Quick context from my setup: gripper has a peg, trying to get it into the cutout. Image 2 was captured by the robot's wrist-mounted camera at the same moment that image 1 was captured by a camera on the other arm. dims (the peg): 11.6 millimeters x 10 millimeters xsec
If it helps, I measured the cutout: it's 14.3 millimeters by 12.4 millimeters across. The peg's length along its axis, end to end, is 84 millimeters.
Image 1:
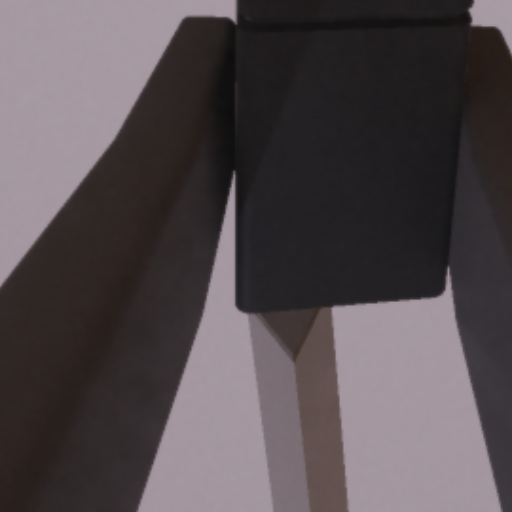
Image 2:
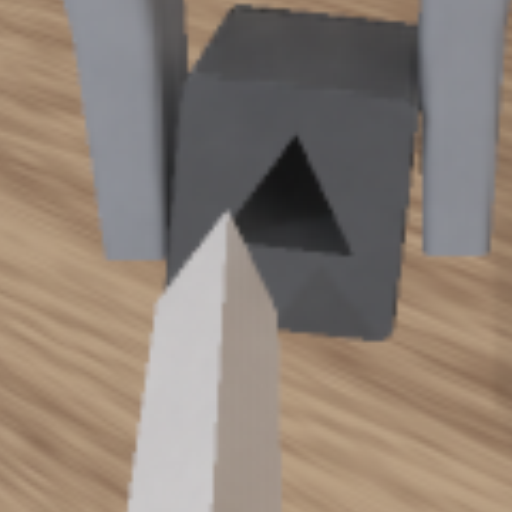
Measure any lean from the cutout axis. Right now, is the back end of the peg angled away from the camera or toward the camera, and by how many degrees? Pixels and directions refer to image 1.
Away from the camera, 3 degrees
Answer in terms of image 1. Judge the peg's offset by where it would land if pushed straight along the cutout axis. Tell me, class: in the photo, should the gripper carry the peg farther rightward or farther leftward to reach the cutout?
It should carry it farther rightward.
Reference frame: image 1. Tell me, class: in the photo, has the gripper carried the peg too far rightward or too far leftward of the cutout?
It has carried it too far leftward.
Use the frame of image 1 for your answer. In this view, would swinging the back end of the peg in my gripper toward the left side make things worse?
No
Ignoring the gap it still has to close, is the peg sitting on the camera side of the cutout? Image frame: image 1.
No
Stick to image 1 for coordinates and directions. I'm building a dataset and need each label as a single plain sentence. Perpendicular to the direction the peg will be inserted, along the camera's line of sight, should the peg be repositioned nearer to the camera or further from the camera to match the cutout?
It should be repositioned nearer to the camera.
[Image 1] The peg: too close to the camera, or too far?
Too far
